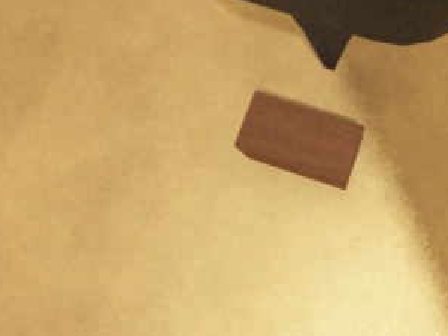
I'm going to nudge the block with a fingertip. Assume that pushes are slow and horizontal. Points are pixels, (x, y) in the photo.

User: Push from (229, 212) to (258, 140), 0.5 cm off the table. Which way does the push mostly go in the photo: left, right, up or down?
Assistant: up

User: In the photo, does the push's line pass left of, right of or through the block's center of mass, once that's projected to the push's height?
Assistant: Left of it

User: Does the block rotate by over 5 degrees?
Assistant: Yes
